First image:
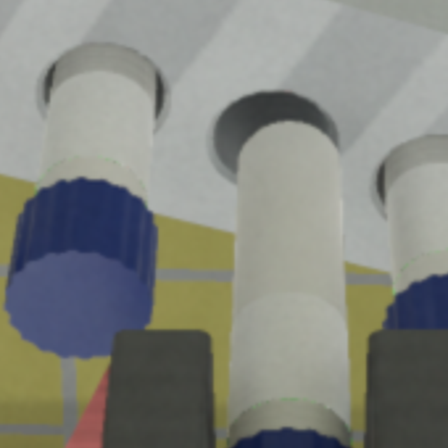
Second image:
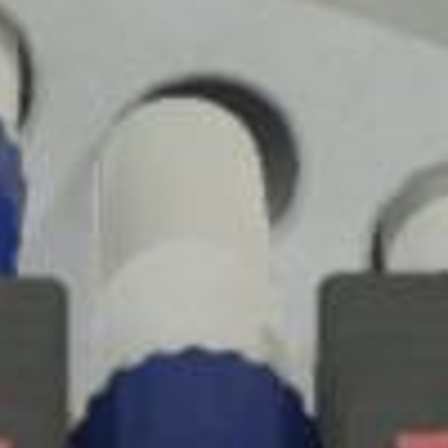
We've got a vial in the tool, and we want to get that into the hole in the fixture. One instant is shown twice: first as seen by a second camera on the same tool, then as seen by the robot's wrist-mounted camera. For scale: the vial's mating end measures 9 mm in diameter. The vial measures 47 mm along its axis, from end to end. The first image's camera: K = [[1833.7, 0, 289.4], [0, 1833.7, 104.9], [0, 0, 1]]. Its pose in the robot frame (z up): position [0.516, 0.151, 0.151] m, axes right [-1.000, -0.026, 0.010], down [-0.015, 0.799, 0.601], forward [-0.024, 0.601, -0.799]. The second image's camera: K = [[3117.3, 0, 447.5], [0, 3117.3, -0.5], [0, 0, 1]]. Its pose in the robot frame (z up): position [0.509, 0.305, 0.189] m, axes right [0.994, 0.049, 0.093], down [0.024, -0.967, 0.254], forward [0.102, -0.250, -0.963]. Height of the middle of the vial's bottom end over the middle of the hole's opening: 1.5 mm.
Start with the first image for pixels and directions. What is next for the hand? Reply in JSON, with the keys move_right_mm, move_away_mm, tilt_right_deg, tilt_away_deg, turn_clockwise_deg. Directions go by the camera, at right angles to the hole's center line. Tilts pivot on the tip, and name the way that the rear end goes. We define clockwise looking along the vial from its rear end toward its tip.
{"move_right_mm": -1.5, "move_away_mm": -0.7, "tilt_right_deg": 1, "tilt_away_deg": 2, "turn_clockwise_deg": 0}
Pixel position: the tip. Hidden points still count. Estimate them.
(289, 158)
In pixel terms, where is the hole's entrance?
(272, 142)
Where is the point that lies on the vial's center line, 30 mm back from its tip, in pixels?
(289, 398)
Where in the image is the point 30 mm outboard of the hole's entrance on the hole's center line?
(273, 386)
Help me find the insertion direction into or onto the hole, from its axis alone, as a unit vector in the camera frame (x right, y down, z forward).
[-0.01, -0.60, 0.80]
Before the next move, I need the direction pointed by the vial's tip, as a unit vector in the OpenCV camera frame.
[0.00, -0.58, 0.82]
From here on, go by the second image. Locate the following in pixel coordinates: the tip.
(178, 169)
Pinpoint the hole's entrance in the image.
(204, 172)
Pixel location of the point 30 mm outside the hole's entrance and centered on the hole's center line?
(216, 370)
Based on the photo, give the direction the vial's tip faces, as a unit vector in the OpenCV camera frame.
[-0.10, -0.28, 0.95]
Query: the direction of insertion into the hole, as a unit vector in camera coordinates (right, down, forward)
[-0.09, -0.25, 0.96]
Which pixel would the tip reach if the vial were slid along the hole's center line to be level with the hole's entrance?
(177, 161)
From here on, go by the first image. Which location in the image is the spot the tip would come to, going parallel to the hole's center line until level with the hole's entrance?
(289, 148)
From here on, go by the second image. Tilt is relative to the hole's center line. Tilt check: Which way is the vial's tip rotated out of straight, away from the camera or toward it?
The tip is rotated 2° toward the camera.
